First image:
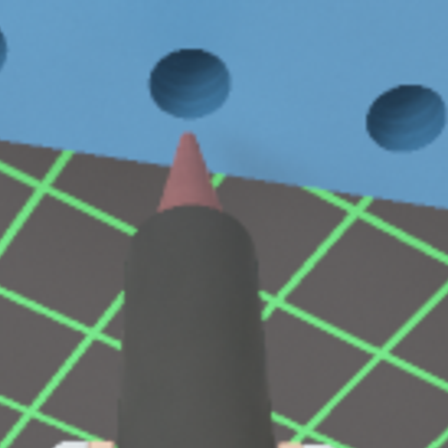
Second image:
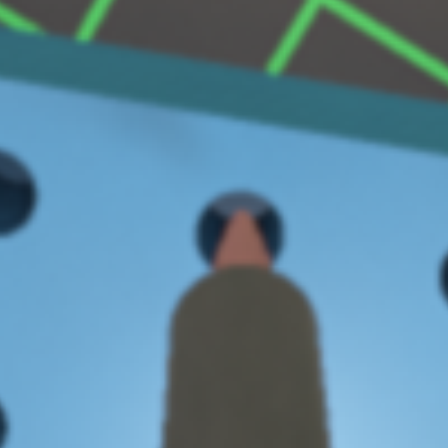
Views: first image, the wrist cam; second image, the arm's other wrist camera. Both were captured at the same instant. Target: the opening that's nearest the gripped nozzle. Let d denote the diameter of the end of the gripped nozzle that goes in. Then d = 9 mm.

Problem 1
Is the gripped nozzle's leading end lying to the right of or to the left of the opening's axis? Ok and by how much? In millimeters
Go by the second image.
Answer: 0.2 mm right

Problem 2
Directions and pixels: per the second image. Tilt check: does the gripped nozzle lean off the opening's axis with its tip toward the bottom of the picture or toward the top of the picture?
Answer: up

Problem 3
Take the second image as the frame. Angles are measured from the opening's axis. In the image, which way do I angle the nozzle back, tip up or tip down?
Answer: Tip down

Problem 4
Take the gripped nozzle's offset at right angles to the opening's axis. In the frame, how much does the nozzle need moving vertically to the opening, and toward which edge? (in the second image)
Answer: 3.3 mm, toward the bottom edge
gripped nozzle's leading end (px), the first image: [188, 138]
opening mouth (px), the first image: [190, 84]
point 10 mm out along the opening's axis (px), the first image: [191, 133]
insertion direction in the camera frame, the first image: [0.00, -0.67, 0.75]
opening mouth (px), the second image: [240, 235]
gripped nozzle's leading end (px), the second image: [241, 219]
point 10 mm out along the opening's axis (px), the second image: [239, 261]
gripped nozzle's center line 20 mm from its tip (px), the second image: [243, 302]
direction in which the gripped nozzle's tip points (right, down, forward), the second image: [-0.01, -0.51, 0.86]
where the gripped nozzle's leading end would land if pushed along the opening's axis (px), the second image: [242, 204]
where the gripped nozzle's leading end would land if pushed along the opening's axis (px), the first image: [187, 108]

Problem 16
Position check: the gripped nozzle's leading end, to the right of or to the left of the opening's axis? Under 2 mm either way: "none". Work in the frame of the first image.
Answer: none
